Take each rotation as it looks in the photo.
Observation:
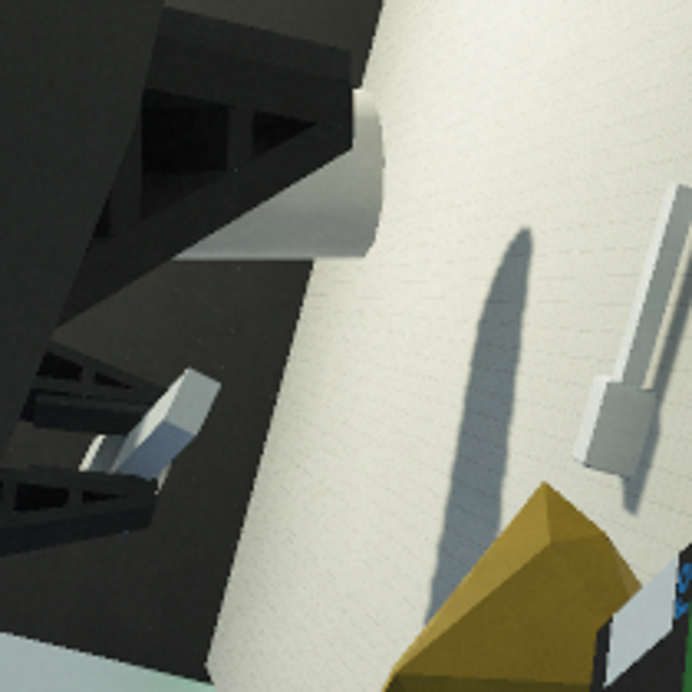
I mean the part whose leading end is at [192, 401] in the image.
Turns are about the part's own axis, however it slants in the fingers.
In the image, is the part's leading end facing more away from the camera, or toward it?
Toward
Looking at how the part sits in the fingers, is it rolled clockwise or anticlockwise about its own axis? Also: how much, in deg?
20 degrees clockwise
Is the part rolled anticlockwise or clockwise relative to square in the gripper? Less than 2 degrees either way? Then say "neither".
Clockwise
